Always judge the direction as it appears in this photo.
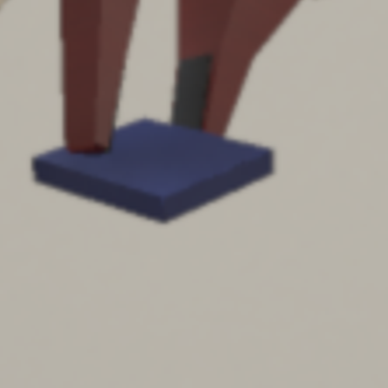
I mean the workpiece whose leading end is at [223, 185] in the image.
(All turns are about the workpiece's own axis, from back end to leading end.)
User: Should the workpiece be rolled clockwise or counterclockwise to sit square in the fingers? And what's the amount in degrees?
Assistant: clockwise, 32 degrees
